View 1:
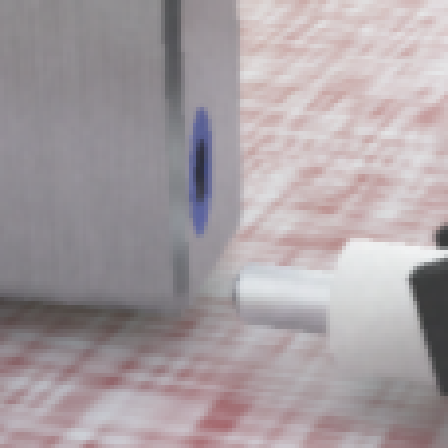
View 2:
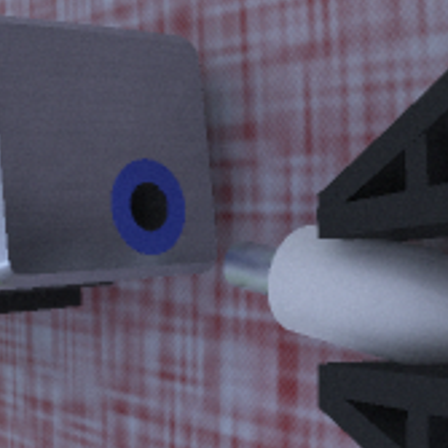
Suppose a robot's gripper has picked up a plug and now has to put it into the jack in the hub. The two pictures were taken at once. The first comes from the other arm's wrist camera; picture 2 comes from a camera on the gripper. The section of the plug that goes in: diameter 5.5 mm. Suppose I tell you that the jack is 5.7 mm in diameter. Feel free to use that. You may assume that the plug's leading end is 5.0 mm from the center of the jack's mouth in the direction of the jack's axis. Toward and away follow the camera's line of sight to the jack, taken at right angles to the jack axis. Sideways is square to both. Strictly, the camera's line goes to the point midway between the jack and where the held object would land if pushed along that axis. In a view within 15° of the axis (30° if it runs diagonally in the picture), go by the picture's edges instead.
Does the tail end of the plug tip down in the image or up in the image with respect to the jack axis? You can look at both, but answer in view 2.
Down

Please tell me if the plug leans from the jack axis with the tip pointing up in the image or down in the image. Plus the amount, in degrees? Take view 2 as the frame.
Up, 13°

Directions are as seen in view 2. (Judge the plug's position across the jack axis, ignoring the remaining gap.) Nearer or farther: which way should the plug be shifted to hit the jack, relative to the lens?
Nearer

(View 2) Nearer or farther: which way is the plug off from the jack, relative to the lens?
Farther

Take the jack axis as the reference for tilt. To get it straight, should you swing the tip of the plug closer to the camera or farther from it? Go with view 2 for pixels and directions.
closer

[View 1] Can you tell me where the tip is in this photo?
(240, 292)

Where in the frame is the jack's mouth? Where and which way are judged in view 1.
(200, 171)

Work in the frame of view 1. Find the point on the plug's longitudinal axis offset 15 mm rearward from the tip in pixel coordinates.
(392, 311)

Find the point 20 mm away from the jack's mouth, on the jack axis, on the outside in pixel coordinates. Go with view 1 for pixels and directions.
(413, 191)

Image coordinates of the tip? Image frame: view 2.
(236, 262)

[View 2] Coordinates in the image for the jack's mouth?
(149, 206)

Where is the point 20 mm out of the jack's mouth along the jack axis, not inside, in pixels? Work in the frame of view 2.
(279, 184)

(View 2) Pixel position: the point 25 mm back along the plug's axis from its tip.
(408, 303)

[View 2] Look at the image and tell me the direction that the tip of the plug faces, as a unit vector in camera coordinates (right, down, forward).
[-0.51, -0.18, 0.84]

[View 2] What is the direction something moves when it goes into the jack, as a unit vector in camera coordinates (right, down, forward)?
[-0.54, 0.04, 0.84]

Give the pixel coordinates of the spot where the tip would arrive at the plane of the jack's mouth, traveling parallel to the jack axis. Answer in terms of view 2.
(207, 265)

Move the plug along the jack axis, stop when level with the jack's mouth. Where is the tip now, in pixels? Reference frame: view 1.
(188, 287)

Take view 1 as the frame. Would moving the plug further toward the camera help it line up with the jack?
No

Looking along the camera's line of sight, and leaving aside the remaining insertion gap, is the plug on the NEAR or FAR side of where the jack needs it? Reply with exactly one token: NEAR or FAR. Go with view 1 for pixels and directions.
NEAR
